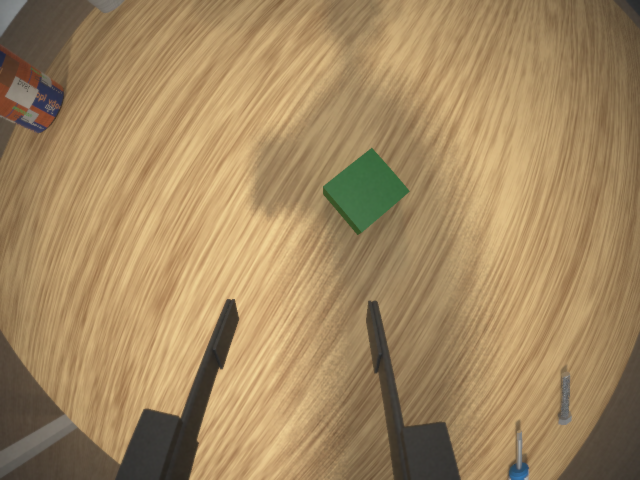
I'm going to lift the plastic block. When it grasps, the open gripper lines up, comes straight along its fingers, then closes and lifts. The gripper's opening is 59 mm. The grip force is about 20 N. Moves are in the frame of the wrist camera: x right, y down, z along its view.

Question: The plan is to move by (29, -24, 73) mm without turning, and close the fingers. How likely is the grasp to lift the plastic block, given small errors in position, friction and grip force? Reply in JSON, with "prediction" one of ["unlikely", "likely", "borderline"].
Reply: {"prediction": "unlikely"}

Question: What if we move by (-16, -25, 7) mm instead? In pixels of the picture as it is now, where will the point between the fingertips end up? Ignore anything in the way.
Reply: (267, 255)

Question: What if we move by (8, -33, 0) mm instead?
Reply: (319, 236)

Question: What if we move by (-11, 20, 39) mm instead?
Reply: (287, 328)

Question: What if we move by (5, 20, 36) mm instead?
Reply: (314, 328)

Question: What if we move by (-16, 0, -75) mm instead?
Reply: (201, 392)

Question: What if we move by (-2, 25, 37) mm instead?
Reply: (301, 337)

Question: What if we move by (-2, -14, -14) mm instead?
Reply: (292, 284)
